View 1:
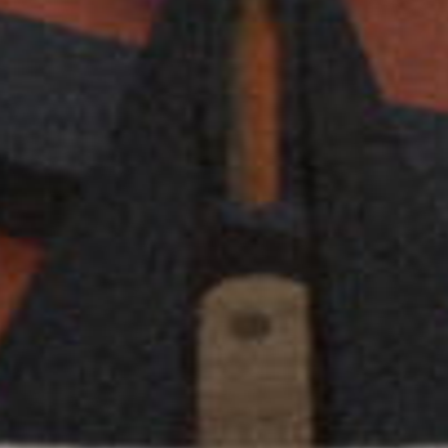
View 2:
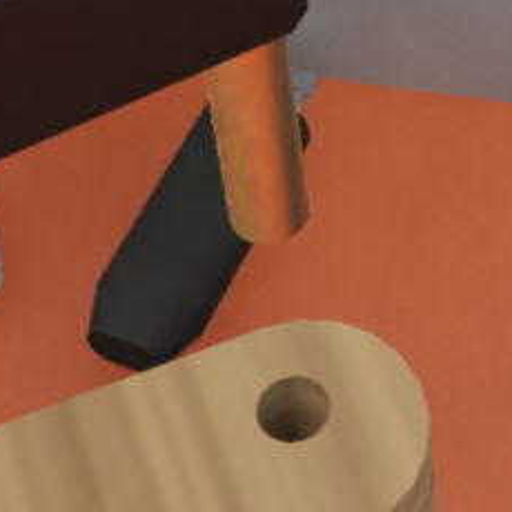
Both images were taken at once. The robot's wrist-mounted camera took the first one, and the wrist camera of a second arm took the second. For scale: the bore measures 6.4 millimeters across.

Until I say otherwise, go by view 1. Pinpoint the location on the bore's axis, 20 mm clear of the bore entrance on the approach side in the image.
x=254, y=232
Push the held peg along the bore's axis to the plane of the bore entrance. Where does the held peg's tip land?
x=247, y=323
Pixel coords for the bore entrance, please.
x=249, y=325
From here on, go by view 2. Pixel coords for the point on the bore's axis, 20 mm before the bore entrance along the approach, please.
x=272, y=274
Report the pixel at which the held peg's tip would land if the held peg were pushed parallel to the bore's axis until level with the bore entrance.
x=298, y=403
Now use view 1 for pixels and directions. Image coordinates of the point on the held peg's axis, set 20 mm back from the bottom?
x=253, y=78
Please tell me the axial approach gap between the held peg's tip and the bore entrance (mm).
27.5
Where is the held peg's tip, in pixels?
x=253, y=191
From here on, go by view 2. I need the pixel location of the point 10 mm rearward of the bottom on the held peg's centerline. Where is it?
x=256, y=126
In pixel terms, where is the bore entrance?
x=293, y=409
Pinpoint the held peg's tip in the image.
x=269, y=211
